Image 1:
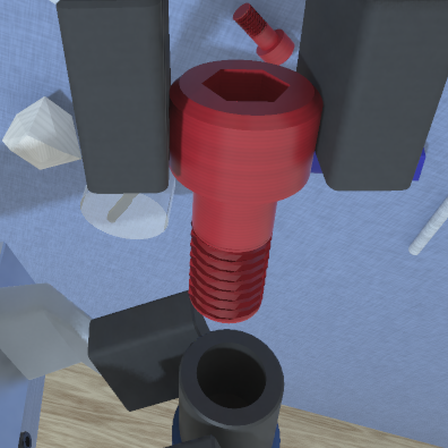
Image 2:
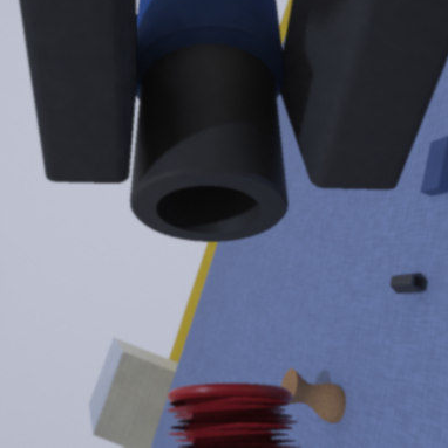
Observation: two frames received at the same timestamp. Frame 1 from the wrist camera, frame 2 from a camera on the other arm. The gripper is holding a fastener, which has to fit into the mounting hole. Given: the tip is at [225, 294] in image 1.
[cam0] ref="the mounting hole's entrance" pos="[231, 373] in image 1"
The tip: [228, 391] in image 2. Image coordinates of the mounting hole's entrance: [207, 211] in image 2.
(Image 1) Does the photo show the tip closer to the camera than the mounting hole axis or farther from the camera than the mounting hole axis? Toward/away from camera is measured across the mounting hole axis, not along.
farther
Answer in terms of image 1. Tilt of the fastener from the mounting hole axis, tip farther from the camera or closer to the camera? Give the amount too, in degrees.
closer, 4°
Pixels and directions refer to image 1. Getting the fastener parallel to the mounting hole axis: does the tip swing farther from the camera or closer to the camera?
farther
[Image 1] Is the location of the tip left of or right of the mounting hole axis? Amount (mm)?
left, 2 mm
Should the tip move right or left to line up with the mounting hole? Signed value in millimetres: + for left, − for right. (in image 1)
-2
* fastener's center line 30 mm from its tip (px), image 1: [241, 130]
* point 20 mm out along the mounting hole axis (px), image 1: [238, 301]
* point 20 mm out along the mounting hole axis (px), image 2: [208, 396]
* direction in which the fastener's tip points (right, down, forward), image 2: [0.01, -0.83, 0.56]
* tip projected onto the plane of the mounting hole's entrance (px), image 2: [223, 205]
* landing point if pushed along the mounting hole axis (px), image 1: [220, 365]
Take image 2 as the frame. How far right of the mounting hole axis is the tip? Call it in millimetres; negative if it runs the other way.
2
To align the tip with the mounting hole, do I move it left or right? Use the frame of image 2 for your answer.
left
